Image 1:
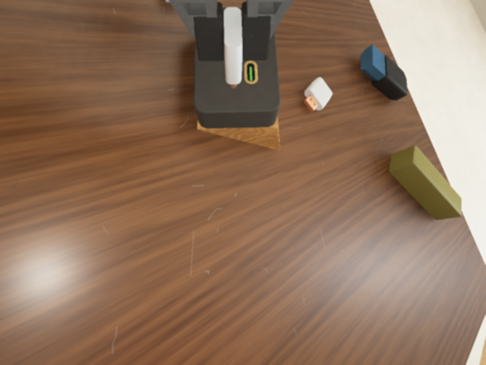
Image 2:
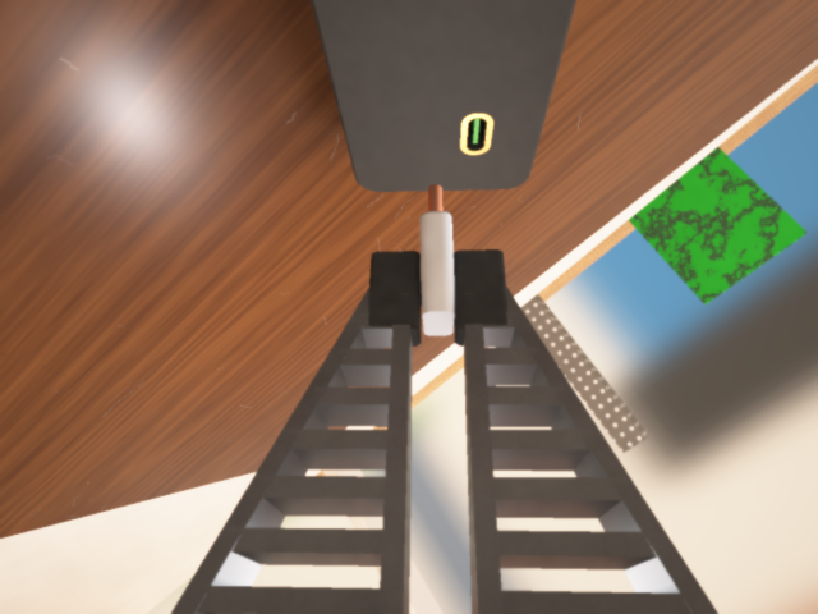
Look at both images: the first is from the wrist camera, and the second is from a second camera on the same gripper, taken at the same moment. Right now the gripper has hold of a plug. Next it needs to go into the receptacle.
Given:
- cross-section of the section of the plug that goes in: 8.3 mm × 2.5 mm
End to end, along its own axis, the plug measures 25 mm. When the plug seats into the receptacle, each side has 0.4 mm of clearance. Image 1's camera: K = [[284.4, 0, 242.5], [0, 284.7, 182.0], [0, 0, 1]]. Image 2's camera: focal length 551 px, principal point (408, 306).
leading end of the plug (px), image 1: (233, 78)
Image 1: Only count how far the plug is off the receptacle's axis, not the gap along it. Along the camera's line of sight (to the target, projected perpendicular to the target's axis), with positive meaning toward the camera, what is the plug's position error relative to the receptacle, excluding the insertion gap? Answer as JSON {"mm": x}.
{"mm": 8.4}
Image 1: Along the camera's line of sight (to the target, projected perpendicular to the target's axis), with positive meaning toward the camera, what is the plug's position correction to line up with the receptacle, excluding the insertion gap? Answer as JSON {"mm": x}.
{"mm": -8.4}
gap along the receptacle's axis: 6.9 mm
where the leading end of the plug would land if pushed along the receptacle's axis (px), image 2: (434, 163)
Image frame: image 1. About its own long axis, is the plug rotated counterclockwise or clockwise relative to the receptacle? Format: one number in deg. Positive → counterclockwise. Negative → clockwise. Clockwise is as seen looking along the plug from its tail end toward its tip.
0.0
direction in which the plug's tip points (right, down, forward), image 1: [-0.03, 0.26, 0.96]
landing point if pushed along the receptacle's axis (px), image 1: (233, 89)
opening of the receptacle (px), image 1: (250, 72)
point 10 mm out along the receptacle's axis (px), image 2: (478, 184)
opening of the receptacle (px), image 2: (476, 135)
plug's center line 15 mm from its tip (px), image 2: (437, 271)
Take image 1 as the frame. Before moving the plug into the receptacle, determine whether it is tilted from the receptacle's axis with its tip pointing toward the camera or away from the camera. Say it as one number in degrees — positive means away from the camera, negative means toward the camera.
1.7
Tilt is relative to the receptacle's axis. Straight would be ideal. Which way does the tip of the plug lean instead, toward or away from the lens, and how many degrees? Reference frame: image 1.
Away from the lens, 1.7°
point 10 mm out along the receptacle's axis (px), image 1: (252, 54)
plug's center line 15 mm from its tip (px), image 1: (233, 50)
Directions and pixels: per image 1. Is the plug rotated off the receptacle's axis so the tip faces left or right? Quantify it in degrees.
1.1 degrees left
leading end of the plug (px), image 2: (435, 195)
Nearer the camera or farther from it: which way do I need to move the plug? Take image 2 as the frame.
Nearer the camera.
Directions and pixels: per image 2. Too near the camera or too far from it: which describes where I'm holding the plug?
Too far from it.
